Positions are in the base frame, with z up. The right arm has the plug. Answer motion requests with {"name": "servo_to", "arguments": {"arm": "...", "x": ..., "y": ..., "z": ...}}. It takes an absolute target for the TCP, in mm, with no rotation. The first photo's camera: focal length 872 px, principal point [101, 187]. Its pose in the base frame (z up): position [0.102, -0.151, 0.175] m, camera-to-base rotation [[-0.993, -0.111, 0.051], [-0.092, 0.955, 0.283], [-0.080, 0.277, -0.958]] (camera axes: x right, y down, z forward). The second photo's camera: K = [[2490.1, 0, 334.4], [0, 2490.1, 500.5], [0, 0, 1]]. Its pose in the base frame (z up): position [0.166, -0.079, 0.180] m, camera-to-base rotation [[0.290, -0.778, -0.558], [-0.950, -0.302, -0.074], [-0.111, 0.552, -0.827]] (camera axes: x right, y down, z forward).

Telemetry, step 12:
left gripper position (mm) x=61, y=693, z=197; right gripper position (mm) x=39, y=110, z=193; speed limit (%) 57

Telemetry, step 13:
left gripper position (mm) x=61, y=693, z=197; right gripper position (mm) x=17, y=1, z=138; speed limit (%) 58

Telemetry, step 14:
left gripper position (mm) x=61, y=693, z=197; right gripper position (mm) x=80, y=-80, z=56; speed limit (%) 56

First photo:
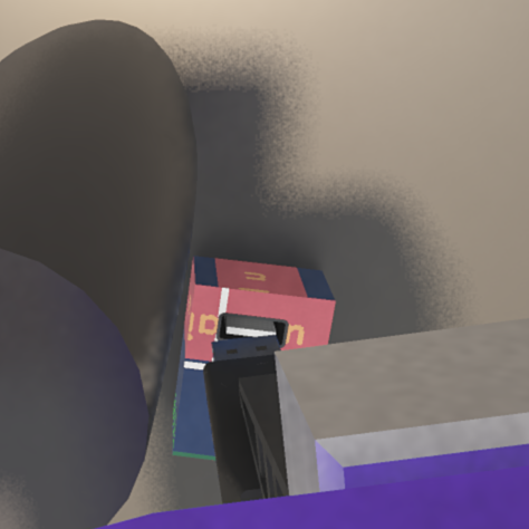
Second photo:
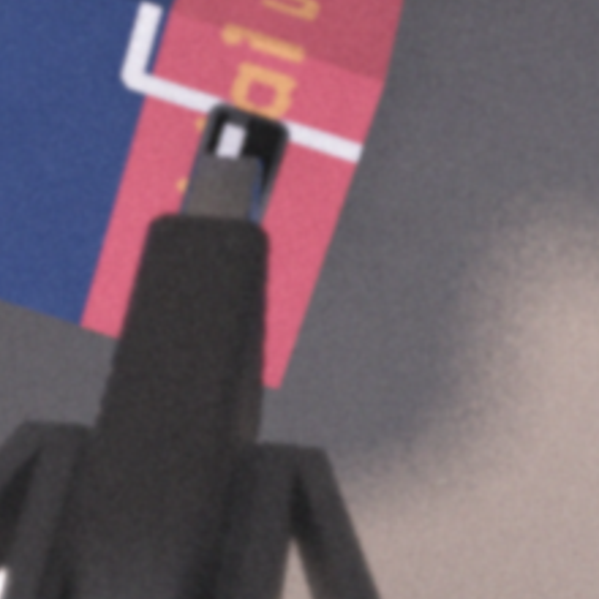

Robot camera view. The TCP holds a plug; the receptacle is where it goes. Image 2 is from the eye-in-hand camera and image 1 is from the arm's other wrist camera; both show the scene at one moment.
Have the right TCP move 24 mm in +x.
{"name": "servo_to", "arguments": {"arm": "right", "x": 104, "y": -80, "z": 56}}
